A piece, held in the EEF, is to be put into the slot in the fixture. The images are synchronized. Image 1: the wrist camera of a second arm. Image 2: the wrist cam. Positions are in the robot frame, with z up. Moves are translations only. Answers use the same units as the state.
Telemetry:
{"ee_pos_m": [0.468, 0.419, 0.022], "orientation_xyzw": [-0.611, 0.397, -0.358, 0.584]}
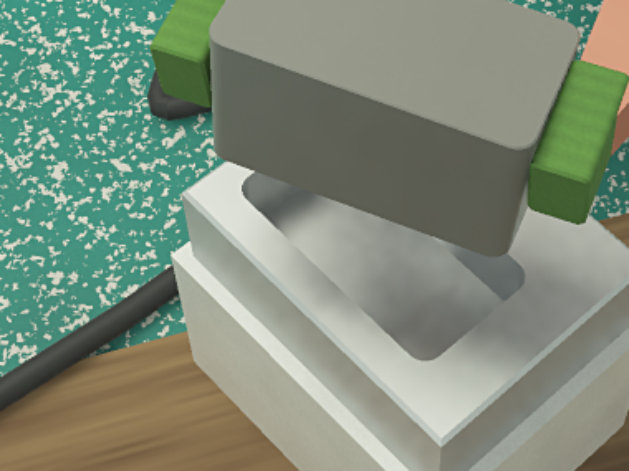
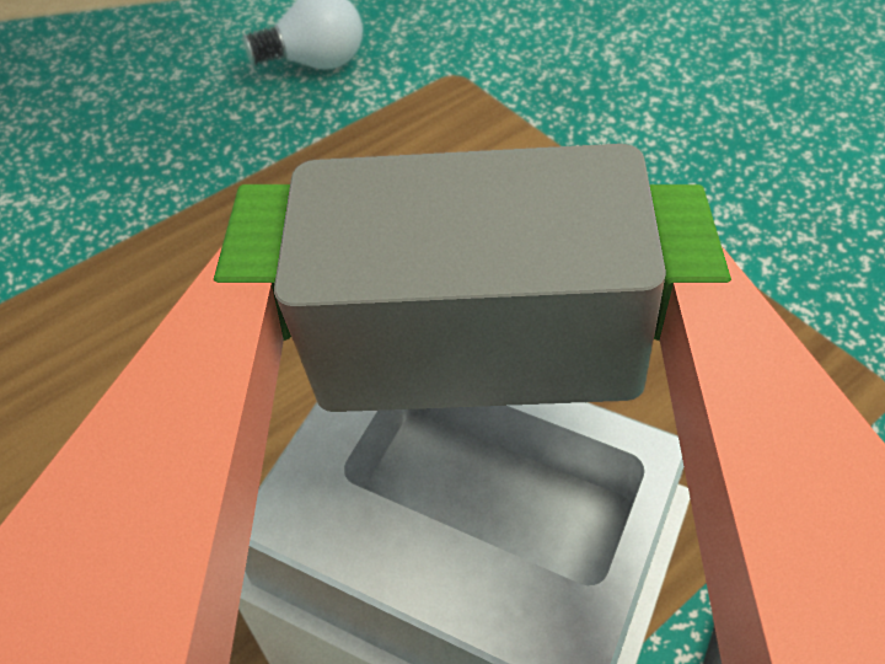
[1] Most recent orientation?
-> [-0.611, 0.397, -0.358, 0.584]

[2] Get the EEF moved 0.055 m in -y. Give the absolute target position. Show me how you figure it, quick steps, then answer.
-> Now at [0.468, 0.419, 0.022]
Move by [0.000, -0.055, 0.000]
x: 0.468 + 0.000 = 0.468
y: 0.419 - 0.055 = 0.364
z: 0.022 + 0.000 = 0.022
Final answer: [0.468, 0.364, 0.022]
